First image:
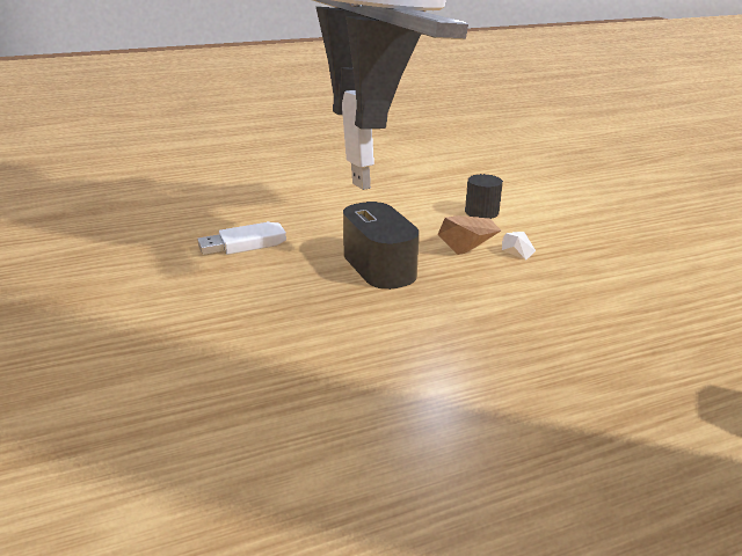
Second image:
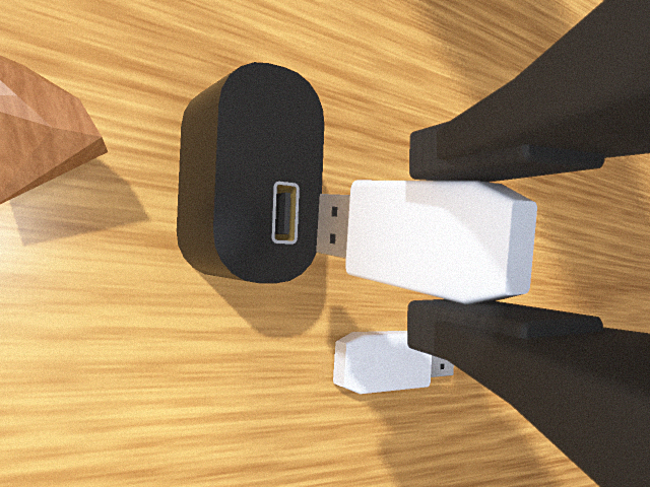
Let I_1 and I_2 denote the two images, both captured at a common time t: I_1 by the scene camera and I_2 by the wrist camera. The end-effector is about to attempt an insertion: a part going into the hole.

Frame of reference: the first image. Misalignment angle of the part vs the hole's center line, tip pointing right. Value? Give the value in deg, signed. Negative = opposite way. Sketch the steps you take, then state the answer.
Tip at (361, 186)
30 mm back along its center line: (357, 126)
If it were straight, that would be at (361, 127)
The difference has a component of 4.3 px left
At about 2.1 px/mm, that's 4.3 / 2.1 = 2.0 mm
Its back end leans asin(2.0 / 30) = 4° that way, so its tip points right
Final answer: 4

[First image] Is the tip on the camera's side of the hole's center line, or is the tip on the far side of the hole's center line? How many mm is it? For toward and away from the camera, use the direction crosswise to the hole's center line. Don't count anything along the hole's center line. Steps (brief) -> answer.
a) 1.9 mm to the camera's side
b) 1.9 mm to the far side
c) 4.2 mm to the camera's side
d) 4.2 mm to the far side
The first image: tip at (361, 186), hole at (365, 215)
The second image: tip at (326, 223), hole at (285, 212)
Let g be the gap along the axis, d the offset away from the first image's camera, and s the offset to the right in the first image
s ≈ -2.2 mm
In the first image it looks 14.7 mm out along the axis: 0.91 g + 0.42 d = 14.7
In the second image it looks 2.8 mm across the axis (down is positive): 0.84 d - 0.54 s = 2.8
Solving: g = 15.3 mm, d = 1.9 mm
Final answer: b

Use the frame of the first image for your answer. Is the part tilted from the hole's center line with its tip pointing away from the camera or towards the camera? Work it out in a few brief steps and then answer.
Tip at (361, 186)
30 mm back along its center line: (357, 126)
If it were straight, that would be at (361, 127)
The difference has a component of 1.3 px away from the camera
At about 0.64 px/mm, that's 1.3 / 0.64 = 2.0 mm
Its back end leans asin(2.0 / 30) = 4° that way, so its tip points towards the camera
Final answer: towards

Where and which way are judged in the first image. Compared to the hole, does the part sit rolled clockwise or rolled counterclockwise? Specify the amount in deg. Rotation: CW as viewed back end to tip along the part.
counterclockwise, 2°

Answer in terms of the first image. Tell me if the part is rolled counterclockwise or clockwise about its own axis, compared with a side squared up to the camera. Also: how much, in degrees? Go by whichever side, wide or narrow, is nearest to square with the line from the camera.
counterclockwise, 25°

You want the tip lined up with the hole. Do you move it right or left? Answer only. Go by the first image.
right

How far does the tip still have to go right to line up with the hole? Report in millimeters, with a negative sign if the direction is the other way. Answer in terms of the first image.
2.2
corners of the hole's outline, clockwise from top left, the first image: (356, 211), (365, 210), (375, 219), (366, 221)
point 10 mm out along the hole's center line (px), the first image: (365, 197)
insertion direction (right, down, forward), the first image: [-0.01, 0.86, 0.51]
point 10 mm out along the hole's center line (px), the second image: (308, 211)
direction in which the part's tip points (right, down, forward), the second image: [-0.56, -0.09, 0.82]
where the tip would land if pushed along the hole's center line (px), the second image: (289, 224)
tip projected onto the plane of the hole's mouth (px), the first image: (361, 214)

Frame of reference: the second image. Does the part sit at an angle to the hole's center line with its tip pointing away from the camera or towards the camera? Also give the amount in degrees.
towards, 1°

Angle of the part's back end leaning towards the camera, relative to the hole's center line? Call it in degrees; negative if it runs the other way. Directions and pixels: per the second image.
-1

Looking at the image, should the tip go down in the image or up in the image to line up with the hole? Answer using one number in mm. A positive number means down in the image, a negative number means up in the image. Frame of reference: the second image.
-2.8

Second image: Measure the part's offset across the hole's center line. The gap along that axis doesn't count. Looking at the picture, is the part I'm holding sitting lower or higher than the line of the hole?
lower
